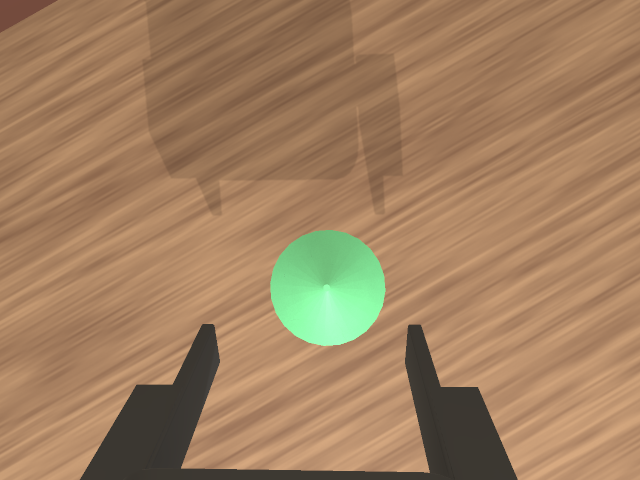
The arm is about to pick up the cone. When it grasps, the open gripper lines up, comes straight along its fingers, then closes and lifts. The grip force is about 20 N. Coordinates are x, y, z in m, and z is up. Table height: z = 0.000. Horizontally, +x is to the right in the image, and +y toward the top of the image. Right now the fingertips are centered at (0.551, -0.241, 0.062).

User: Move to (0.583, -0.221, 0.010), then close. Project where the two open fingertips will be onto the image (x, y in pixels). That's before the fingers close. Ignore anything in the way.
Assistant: (305, 290) and (449, 290)

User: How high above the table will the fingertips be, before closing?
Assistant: 0.010 m

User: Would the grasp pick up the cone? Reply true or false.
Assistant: false

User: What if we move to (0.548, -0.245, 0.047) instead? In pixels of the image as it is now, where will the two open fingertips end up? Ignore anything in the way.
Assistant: (218, 347) and (391, 348)

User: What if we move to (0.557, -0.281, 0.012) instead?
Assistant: (254, 406) and (401, 408)

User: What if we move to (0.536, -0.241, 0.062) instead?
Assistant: (179, 343) and (367, 344)

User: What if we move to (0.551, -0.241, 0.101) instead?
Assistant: (181, 363) and (428, 365)

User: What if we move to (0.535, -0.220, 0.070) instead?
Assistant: (171, 291) and (365, 291)

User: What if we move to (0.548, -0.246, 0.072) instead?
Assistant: (201, 360) and (402, 361)

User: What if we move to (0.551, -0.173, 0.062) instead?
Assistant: (221, 180) and (403, 178)

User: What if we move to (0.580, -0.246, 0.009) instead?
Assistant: (298, 337) and (443, 338)
